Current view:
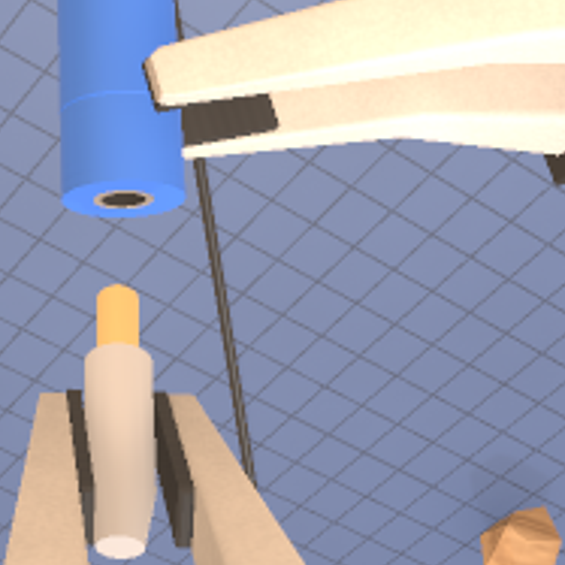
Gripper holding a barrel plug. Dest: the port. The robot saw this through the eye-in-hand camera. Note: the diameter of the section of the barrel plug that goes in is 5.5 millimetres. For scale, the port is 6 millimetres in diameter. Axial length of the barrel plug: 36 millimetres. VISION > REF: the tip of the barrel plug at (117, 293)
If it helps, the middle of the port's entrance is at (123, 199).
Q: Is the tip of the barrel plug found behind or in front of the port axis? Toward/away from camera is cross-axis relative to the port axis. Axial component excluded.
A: behind

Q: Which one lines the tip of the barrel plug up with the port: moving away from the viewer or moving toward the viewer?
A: toward

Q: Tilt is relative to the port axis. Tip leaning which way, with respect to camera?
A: Away from the camera.

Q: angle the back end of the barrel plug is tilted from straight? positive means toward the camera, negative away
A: +23°

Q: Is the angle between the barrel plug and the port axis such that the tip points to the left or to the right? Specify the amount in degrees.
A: right, 1 deg

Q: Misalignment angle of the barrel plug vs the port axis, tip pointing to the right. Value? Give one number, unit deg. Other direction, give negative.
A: 1

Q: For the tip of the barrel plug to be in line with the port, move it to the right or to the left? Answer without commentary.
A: right

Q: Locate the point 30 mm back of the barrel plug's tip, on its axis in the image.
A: (119, 499)

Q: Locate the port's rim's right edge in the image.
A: (146, 199)

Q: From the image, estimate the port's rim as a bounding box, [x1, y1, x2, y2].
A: [100, 192, 145, 206]

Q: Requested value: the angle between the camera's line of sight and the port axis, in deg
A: 72 deg

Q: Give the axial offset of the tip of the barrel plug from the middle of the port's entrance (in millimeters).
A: 11.1 mm

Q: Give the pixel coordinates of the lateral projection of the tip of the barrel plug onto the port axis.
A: (126, 281)

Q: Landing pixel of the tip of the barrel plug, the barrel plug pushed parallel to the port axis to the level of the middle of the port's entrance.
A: (114, 213)

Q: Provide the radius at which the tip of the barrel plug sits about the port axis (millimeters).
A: 6.5 mm
